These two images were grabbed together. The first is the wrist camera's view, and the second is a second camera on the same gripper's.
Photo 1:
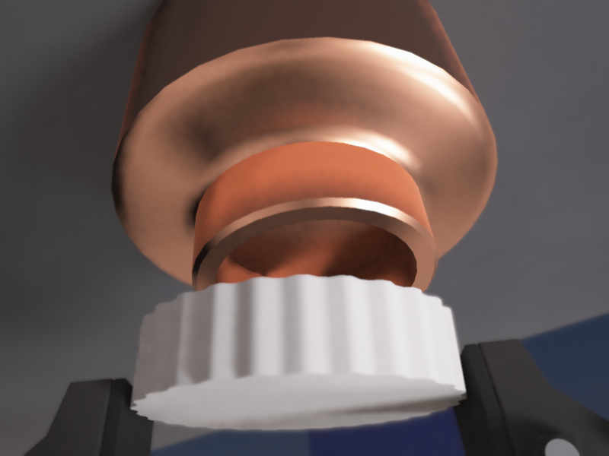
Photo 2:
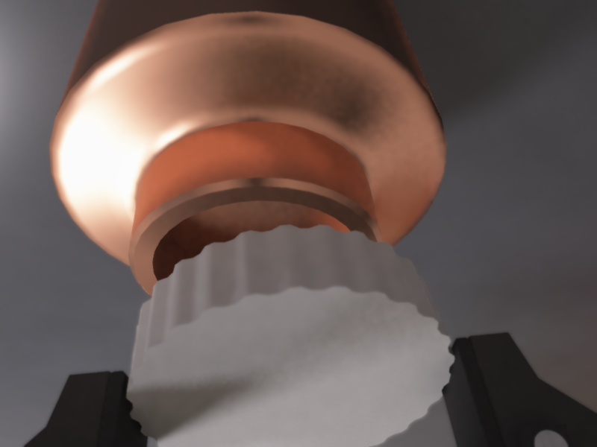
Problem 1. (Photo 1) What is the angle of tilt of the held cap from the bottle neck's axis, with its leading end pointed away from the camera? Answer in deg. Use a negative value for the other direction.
-10
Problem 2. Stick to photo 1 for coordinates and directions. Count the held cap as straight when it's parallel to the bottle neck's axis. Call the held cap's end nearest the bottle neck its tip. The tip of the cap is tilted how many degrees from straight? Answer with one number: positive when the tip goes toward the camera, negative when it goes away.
+10°
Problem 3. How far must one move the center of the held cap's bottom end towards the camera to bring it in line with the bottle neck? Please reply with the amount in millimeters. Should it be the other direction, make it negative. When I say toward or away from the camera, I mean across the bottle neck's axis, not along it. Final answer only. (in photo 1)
-4.0
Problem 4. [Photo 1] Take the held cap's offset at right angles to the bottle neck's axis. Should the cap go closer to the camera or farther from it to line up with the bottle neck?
Farther
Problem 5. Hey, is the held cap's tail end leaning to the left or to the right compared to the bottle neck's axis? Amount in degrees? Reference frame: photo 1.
left, 3 degrees
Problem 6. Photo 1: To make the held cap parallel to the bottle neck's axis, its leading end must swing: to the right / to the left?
left
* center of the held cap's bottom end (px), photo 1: (297, 334)
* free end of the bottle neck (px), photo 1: (316, 284)
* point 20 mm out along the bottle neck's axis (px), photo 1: (327, 377)
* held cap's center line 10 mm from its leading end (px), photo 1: (299, 390)
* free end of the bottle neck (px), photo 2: (259, 269)
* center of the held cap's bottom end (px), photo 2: (287, 334)
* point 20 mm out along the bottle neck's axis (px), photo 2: (262, 363)
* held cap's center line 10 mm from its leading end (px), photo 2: (293, 380)
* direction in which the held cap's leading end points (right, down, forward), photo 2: [-0.13, -0.64, 0.76]
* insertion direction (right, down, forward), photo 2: [-0.08, -0.77, 0.63]
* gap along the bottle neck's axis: 13.0 mm
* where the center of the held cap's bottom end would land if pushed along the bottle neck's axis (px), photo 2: (283, 277)
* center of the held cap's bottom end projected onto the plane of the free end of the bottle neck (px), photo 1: (293, 275)
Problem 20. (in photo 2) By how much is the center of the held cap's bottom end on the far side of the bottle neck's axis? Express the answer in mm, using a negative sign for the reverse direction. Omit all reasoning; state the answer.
3.7
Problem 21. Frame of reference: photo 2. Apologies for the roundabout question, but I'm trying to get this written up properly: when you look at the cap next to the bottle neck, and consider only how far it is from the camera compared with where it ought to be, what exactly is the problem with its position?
It's too far from the camera
